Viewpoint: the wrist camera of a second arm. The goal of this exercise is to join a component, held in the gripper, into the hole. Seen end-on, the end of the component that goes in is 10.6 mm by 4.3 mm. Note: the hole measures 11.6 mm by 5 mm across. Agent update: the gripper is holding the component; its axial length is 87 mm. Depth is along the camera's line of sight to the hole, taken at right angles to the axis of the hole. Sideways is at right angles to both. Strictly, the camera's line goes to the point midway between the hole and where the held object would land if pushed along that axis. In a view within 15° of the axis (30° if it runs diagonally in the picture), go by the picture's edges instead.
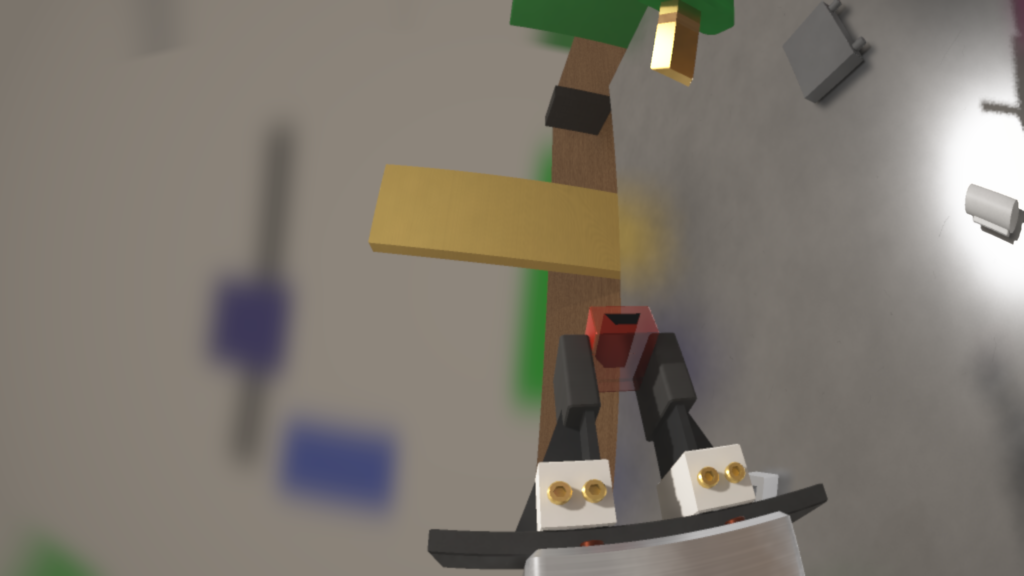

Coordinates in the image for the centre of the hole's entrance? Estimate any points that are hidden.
[624, 318]
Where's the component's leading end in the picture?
[675, 76]
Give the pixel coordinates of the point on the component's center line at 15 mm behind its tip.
[683, 21]
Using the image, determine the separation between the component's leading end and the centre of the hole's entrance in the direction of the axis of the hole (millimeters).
68.8 mm
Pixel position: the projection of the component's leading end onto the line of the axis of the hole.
[667, 74]
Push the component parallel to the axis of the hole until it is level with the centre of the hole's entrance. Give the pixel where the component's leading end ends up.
[630, 318]
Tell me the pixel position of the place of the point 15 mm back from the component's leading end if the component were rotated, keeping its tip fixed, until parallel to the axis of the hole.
[682, 10]
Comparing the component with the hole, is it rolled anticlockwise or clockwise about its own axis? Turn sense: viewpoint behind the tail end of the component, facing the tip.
Anticlockwise
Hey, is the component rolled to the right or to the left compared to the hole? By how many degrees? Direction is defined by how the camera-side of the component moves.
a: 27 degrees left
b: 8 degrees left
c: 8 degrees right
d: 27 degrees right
c
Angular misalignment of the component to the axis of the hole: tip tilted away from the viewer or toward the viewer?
Toward
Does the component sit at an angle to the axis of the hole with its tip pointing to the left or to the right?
Left
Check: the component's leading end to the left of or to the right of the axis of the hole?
Right
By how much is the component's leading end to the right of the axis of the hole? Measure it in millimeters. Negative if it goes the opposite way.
1.8
